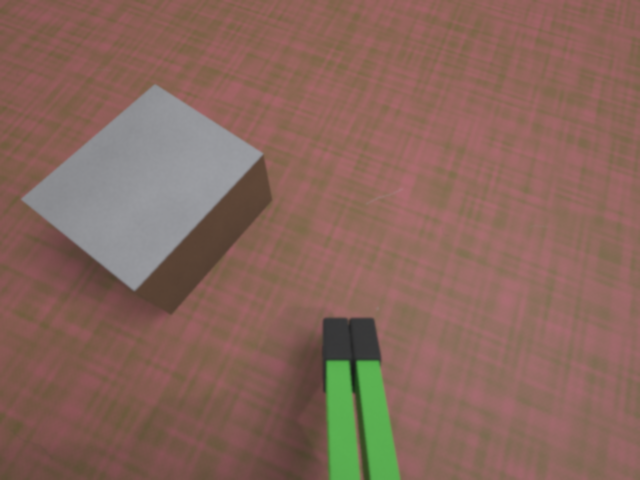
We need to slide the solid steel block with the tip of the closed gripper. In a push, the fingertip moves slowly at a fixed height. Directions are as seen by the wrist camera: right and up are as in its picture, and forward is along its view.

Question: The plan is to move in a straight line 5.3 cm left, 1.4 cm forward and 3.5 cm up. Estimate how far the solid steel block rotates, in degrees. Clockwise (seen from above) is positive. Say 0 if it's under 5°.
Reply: 0

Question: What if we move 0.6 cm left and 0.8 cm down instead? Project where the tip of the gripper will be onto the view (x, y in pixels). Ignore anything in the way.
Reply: (327, 361)

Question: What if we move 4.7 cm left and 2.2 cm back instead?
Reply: (156, 356)

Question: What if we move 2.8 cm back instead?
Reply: (356, 365)

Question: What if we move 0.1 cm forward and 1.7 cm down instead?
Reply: (347, 390)
